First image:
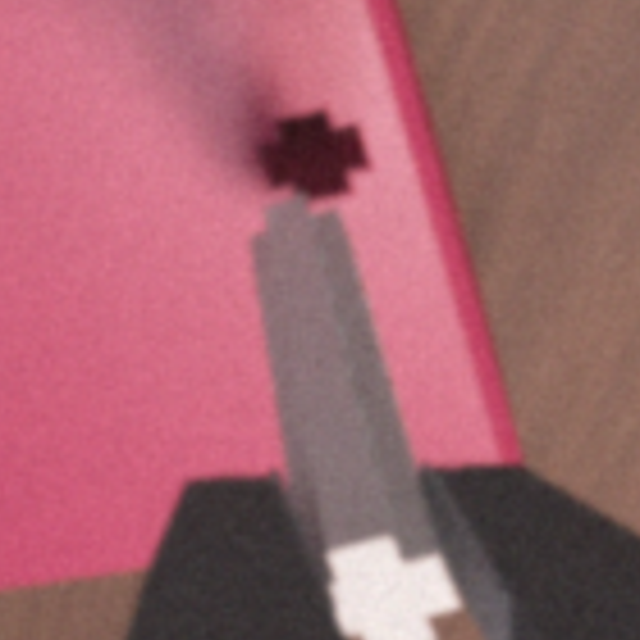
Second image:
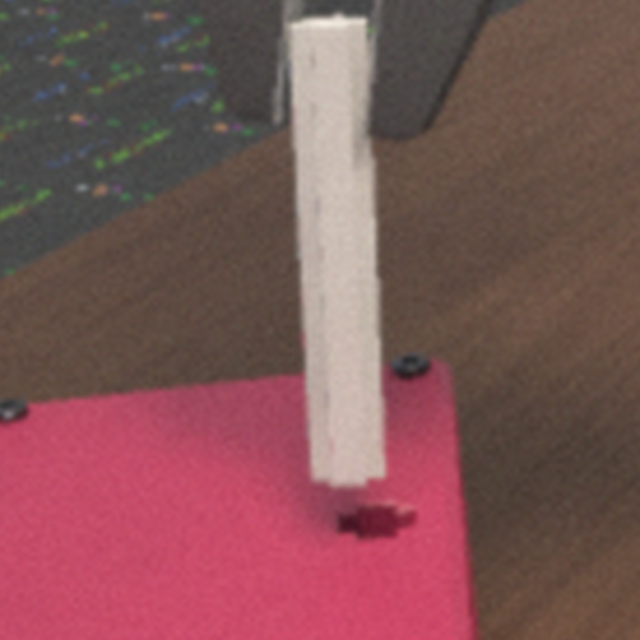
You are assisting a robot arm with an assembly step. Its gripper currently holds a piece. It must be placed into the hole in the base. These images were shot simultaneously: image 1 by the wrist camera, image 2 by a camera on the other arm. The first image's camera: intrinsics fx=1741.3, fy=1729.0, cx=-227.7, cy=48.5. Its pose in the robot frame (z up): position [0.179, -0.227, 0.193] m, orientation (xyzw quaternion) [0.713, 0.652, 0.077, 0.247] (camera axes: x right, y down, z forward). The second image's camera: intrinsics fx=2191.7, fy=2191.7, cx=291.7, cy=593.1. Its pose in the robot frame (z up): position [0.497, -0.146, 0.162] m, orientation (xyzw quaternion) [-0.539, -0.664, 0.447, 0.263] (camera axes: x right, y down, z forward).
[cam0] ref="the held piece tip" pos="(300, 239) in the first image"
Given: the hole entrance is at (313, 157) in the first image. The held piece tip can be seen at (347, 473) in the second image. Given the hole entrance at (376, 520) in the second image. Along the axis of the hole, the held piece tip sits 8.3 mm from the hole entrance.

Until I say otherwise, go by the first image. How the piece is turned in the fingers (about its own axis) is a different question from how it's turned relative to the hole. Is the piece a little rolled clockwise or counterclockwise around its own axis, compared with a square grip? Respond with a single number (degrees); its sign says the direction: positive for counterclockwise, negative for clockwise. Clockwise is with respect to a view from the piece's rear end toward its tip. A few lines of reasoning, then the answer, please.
Across its tip, its midline runs from (255, 254) to (345, 225)
Square in the fingers, that would run from (252, 239) to (348, 239)
So it's rolled about 21° counterclockwise
So: 21
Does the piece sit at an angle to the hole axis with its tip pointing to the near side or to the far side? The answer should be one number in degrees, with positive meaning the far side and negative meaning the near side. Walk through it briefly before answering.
If it were straight, the piece would be seen about 33° from end-on
It's seen about 26° from end-on
Its rear end leans 33 - 26 = 7° to the near side, so its tip points to the far side
So: 7
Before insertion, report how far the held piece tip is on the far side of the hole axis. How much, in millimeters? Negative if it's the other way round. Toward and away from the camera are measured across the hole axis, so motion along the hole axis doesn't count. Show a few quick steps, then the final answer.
The first image: tip at (300, 239), hole at (313, 157)
The second image: tip at (347, 473), hole at (376, 520)
Let g be the gap along the axis, d the offset away from the first image's camera, and s the offset to the right in the first image
s ≈ -1.9 mm
In the first image it looks 7.4 mm out along the axis: 0.51 g + 0.86 d + 0.01 s = 7.4
In the second image it looks 6.1 mm out along the axis: 0.9 g - 0.43 d - 0.1 s = 6.1
Solving: g = 8.3 mm, d = 3.7 mm
So: 3.7
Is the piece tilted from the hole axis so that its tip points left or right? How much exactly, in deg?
3 deg left
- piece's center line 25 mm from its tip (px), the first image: (331, 378)
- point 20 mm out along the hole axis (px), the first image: (326, 276)
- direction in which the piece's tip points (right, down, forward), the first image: [0.18, -0.34, 0.92]
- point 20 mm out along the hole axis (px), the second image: (357, 370)
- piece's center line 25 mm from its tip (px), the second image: (338, 268)
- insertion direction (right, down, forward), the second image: [0.13, 0.88, 0.46]
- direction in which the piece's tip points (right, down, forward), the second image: [0.05, 0.93, 0.37]
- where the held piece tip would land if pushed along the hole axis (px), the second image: (355, 535)
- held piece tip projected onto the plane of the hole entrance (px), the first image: (295, 192)
